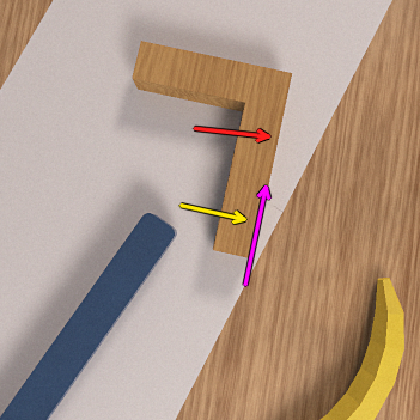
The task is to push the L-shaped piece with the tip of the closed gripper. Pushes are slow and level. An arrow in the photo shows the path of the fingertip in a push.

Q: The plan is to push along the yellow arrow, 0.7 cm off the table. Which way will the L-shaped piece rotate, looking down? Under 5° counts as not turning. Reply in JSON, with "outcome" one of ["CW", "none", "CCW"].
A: {"outcome": "CCW"}

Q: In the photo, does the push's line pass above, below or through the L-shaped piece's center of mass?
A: Below it

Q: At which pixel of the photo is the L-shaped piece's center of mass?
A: [229, 129]

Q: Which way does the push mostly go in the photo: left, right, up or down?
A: right
